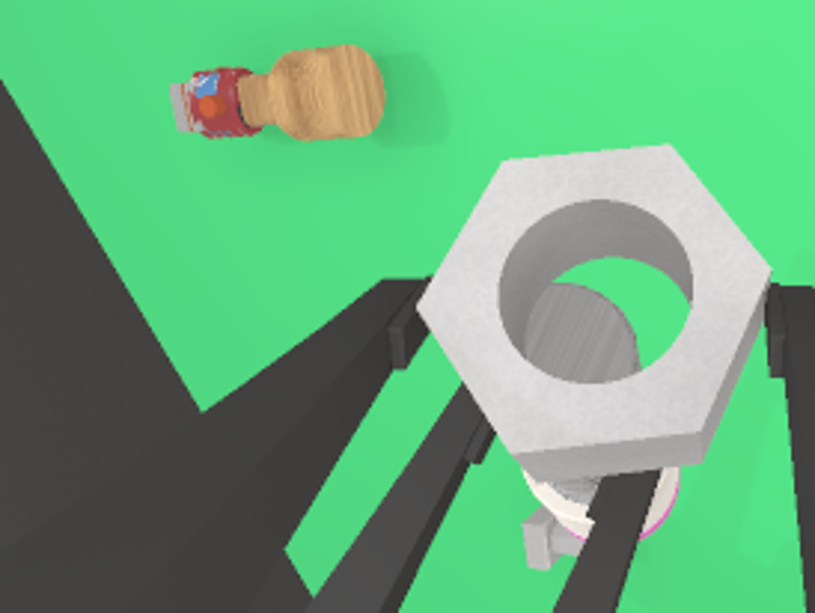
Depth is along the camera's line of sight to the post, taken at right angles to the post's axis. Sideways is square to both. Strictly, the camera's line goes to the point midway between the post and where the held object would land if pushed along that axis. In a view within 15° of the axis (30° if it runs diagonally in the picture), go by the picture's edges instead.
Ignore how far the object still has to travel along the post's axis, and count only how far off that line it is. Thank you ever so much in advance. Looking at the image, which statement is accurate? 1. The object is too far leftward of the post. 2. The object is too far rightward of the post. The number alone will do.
2
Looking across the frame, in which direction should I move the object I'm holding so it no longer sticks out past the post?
To the left.
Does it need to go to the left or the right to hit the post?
left
